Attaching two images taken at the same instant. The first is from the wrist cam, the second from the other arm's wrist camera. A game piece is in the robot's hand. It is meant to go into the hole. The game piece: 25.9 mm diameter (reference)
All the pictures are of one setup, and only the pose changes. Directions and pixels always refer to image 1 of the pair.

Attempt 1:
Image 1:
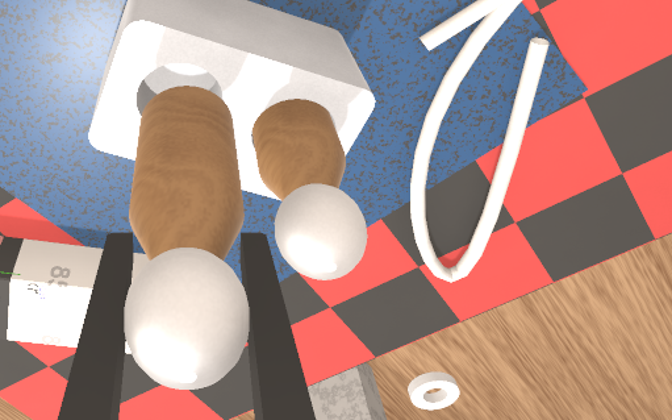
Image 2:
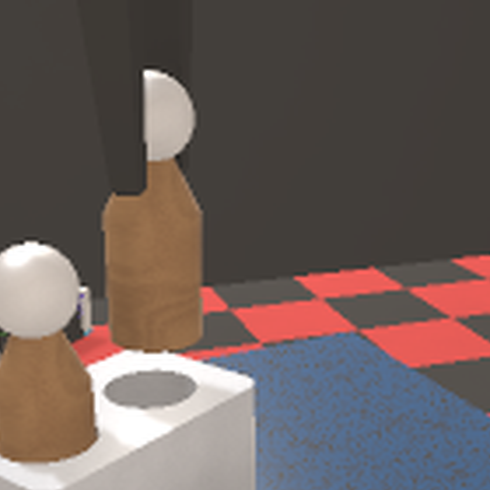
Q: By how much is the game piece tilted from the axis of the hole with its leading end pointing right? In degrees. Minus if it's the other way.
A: 0
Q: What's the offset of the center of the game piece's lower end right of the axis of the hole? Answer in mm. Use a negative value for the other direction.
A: 2.1
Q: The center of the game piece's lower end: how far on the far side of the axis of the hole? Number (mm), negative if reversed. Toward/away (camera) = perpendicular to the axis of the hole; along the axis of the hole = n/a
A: -3.9
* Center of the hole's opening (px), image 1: (179, 100)

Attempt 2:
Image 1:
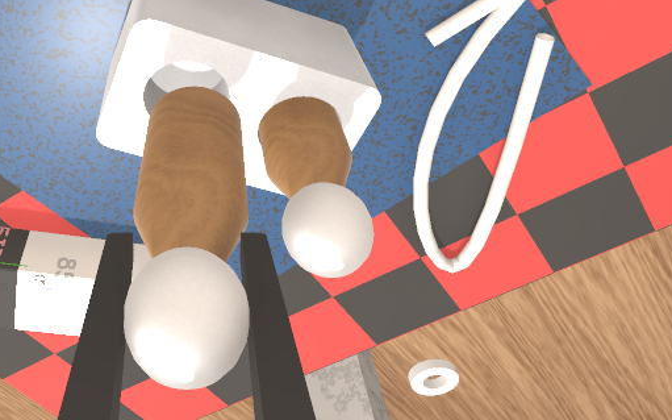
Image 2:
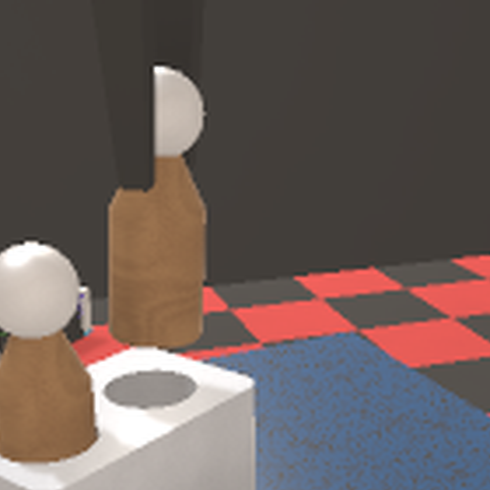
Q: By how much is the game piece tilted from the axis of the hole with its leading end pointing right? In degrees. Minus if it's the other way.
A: 2
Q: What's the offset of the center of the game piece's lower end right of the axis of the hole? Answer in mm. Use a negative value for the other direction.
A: 2.3
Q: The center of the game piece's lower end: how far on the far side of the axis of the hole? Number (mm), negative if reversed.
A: -3.7
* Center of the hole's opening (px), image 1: (186, 98)

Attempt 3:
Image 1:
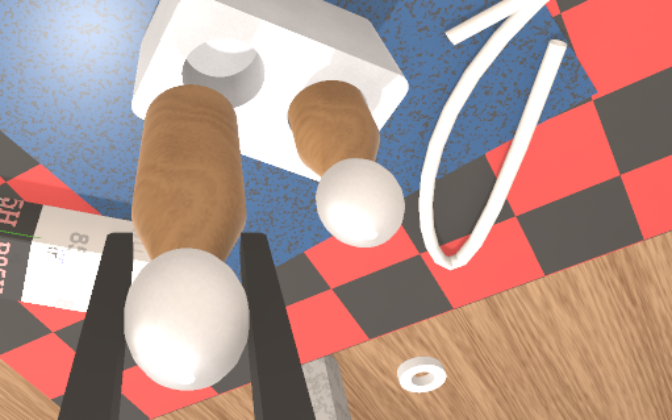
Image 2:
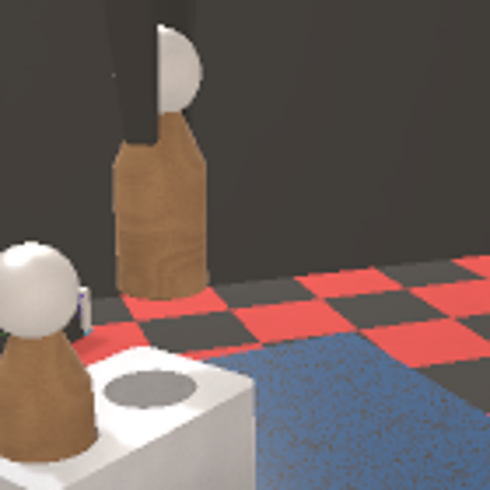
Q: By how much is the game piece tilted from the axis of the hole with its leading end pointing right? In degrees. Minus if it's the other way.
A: 1
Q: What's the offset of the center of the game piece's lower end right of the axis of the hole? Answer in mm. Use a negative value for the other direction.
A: -10.5
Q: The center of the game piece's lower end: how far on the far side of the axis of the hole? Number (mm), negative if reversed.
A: -2.1
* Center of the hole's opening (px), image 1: (223, 74)
